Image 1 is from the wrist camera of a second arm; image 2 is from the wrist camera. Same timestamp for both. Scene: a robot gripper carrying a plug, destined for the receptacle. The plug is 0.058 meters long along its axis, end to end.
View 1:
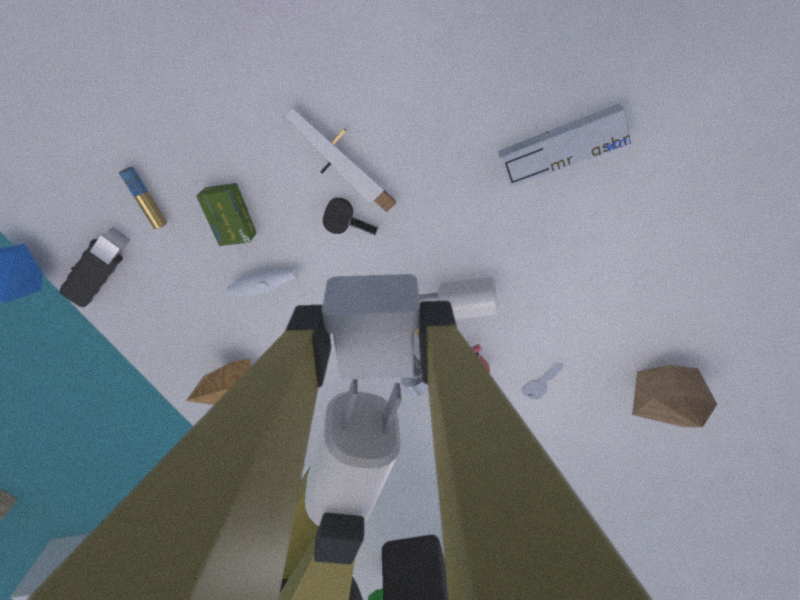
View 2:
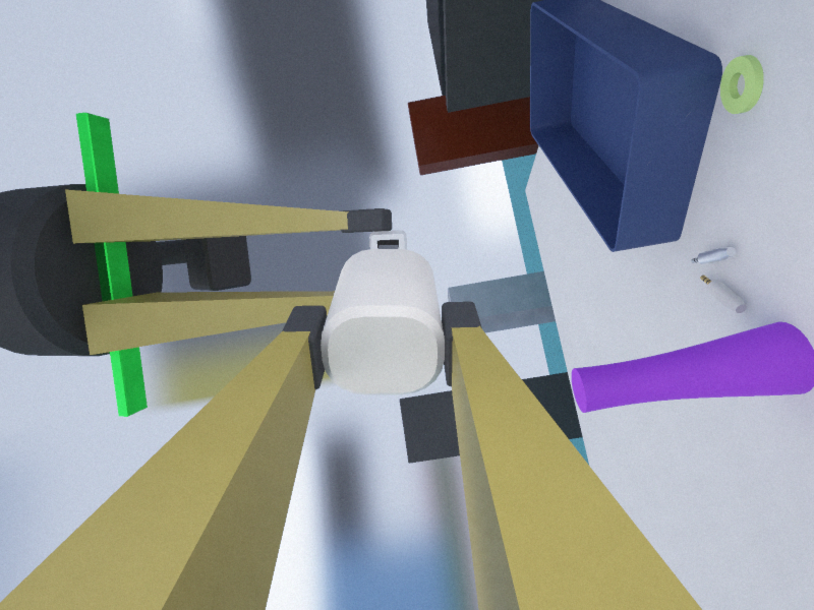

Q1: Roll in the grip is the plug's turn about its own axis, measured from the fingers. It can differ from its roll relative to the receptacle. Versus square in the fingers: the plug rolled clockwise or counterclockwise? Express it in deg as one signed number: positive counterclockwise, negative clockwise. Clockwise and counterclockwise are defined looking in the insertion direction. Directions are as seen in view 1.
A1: -2
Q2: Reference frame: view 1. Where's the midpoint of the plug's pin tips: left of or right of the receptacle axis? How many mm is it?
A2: 0.5 mm left
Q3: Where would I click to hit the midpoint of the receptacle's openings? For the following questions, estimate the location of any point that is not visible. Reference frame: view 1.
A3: (377, 362)
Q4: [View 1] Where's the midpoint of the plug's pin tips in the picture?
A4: (377, 387)
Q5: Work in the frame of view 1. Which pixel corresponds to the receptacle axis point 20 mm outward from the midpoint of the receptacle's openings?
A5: (380, 407)
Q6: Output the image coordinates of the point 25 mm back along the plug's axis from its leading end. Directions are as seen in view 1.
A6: (358, 439)
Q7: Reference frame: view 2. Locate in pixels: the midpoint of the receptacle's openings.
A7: (389, 261)
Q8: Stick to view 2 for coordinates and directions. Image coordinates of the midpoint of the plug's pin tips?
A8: (388, 264)
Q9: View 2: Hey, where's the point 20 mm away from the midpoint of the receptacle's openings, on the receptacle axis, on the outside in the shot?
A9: (388, 265)
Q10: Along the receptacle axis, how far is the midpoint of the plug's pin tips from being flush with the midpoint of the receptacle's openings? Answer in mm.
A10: 10.5 mm
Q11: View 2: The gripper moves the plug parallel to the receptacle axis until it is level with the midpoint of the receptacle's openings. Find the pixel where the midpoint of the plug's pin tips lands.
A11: (389, 263)
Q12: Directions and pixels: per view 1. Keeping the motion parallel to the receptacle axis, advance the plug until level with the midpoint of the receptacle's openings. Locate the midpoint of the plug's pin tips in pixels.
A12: (375, 362)
